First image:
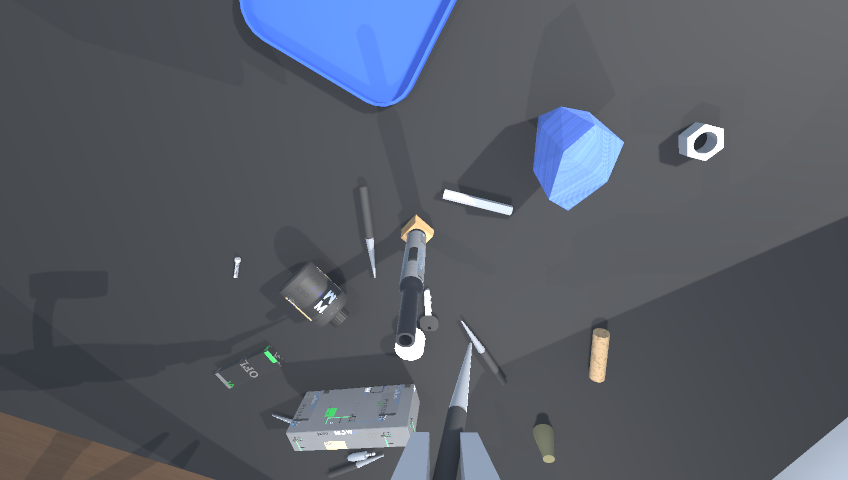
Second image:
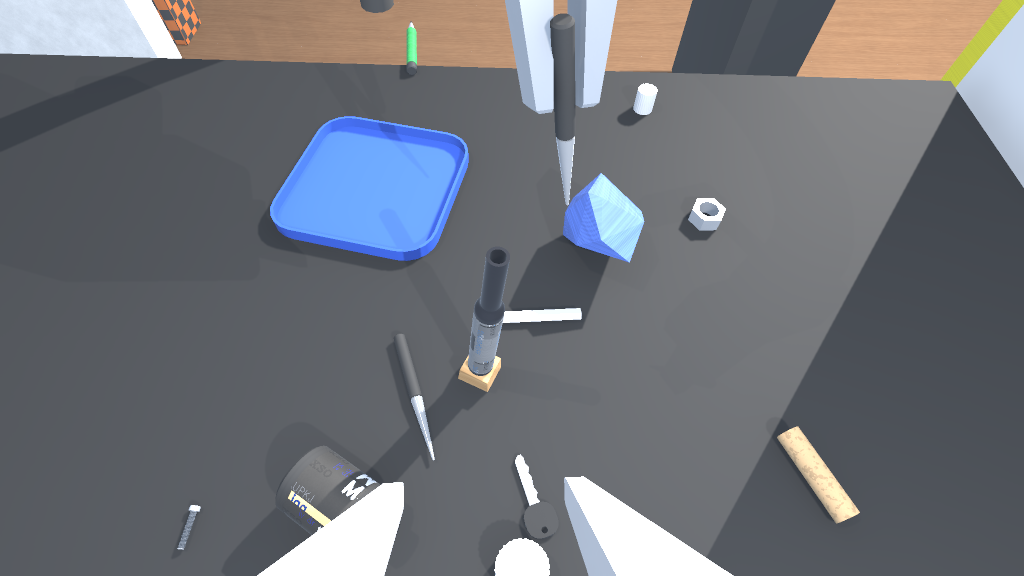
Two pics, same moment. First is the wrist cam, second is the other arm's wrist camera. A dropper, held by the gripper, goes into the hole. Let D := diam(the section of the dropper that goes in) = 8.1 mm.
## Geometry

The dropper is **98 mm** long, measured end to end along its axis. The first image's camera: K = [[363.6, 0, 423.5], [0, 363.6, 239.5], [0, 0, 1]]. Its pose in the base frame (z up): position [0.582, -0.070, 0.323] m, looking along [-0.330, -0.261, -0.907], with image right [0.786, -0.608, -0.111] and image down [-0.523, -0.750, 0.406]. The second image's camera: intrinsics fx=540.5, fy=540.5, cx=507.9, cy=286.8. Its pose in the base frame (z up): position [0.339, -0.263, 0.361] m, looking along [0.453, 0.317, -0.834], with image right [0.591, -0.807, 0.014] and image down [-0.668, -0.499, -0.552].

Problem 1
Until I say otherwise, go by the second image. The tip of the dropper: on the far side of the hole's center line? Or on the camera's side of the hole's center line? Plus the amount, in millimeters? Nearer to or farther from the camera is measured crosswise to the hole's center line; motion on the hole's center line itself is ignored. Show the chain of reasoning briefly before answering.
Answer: The second image: tip at (567, 204), hole at (498, 256)
The first image: tip at (470, 343), hole at (405, 340)
Let g be the gap along the axis, d the offset away from the second image's camera, and s the offset to the right in the second image
s ≈ 27.1 mm
In the second image it looks 31.3 mm out along the axis: 0.57 g + 0.82 d - 0.07 s = 31.3
In the first image it looks -1.7 mm out along the axis: 0.69 g - 0.67 d + 0.27 s = -1.7
Solving: g = 15.7 mm, d = 29.6 mm
So: Far side, 29.6 mm
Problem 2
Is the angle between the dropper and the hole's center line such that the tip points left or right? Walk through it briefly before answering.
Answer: Tip at (567, 204)
50 mm back along its center line: (565, 127)
If it were straight, that would be at (591, 127)
The difference has a component of 25.3 px left
At about 2.39 px/mm, that's 25.3 / 2.39 = 10.6 mm
Its back end leans asin(10.6 / 50) = 12° that way, so its tip points right
So: Right
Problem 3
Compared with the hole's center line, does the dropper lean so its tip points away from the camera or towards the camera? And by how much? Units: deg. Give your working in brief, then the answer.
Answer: If it were straight, the dropper would be seen about 42° from end-on
It's seen about 39° from end-on
Its back end leans 42 - 39 = 3° towards the camera, so its tip points away from the camera
So: Away, 3°
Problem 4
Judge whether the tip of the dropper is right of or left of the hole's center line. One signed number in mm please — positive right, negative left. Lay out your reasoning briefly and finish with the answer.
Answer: Tip at (567, 204), hole at (498, 256)
Gap along the axis ≈ 15.9 mm
Pushed straight in, it lands at (561, 223)
Its miss has a component of 53.4 px right
Scale that way ≈ 1.97 px/mm
Offset = 53.4 / 1.97 = 27.1 mm
So: 27.1
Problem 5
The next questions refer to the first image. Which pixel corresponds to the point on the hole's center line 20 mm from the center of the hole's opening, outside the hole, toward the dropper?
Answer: (402, 365)
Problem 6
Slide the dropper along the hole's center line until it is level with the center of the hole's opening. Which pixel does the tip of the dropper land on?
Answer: (468, 324)
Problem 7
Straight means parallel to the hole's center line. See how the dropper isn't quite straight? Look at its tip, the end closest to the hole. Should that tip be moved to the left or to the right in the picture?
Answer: Left
